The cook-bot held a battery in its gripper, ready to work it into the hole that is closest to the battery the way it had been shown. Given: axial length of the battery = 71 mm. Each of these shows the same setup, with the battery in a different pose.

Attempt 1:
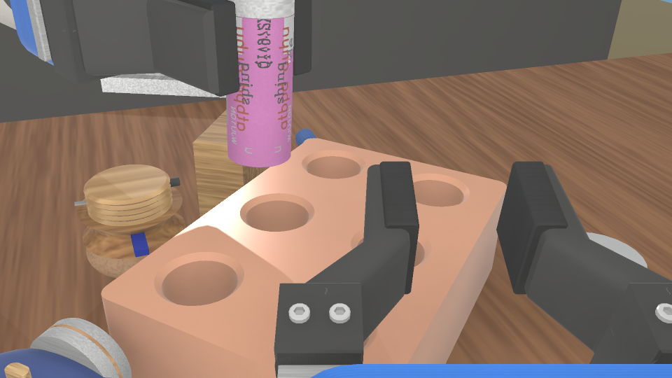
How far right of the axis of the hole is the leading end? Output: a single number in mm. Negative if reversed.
-5.5
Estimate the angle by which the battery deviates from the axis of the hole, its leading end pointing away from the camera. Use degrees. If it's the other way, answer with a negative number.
-2
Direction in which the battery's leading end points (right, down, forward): [-0.05, 0.89, 0.45]

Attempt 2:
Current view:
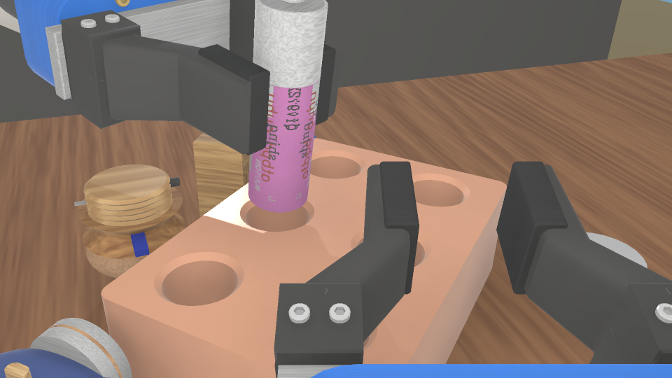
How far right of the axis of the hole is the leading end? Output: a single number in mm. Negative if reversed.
0.4
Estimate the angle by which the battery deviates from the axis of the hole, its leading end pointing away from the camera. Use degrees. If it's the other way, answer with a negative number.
7
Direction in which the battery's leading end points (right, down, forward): [-0.11, 0.81, 0.57]

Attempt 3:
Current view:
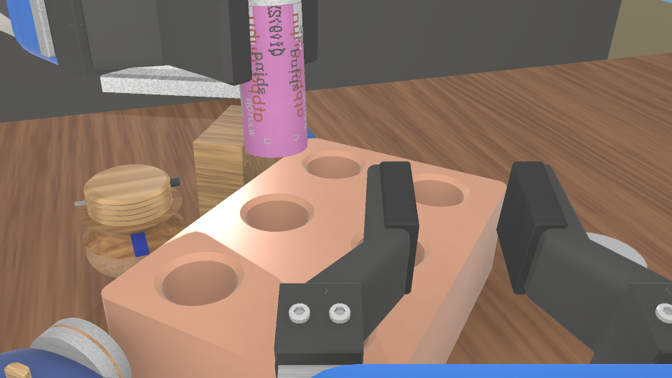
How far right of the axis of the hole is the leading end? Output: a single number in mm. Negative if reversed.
0.3
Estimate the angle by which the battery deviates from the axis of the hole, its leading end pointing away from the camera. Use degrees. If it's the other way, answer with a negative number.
-5
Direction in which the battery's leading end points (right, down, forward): [0.02, 0.91, 0.41]

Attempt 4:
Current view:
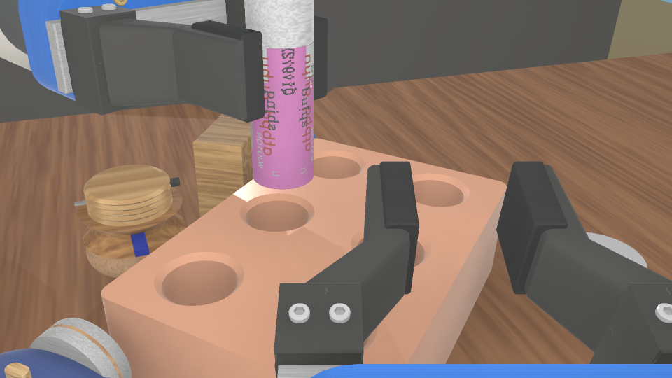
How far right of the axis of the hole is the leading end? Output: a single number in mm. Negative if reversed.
2.4
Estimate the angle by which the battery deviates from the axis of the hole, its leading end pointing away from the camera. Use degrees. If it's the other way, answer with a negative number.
-2
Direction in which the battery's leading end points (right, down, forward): [-0.02, 0.89, 0.45]

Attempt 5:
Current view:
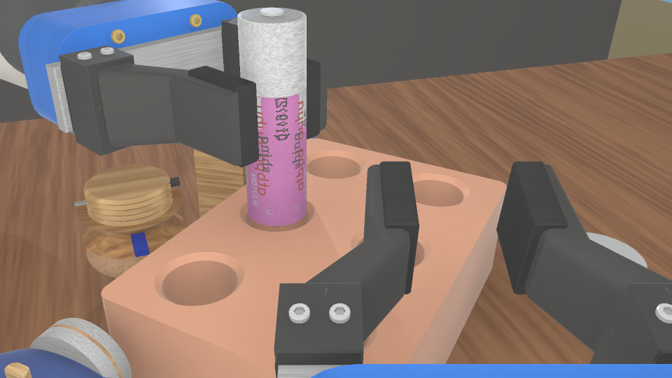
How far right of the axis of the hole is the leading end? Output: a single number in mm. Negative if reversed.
0.0
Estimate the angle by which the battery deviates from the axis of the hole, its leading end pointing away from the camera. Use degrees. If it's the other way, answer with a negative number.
0
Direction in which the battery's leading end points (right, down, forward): [-0.02, 0.87, 0.48]

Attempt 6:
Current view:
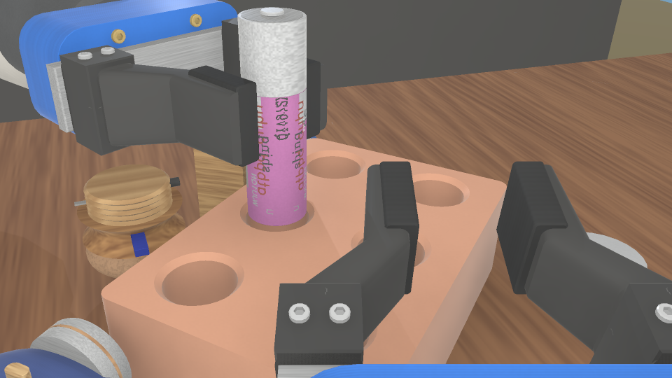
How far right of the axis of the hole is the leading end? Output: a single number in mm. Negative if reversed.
0.0
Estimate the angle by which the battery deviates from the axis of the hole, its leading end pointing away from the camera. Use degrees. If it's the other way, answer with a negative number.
0
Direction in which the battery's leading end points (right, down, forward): [-0.02, 0.88, 0.48]

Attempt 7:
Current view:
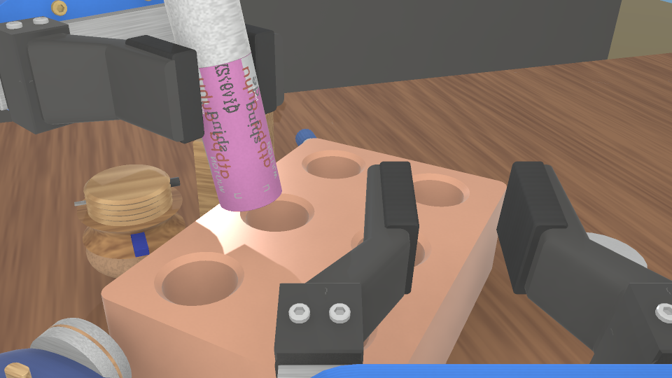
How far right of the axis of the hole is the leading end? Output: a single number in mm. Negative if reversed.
-8.8
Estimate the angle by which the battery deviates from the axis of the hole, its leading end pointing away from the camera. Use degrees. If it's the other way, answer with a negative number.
-5
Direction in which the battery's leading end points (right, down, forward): [0.16, 0.89, 0.42]

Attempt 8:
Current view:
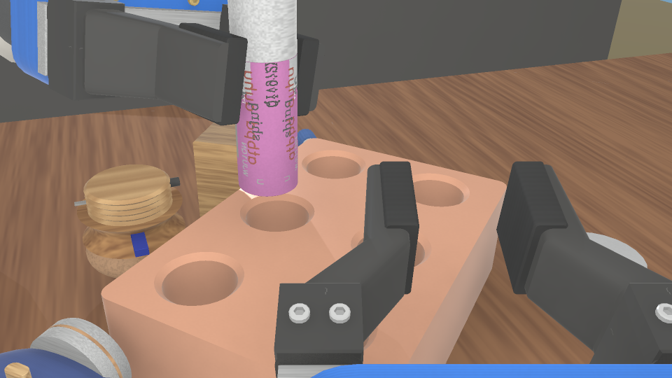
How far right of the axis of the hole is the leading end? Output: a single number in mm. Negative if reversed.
-2.9
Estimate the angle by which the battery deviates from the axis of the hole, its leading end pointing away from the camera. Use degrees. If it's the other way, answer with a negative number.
0
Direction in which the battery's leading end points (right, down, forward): [-0.02, 0.88, 0.48]
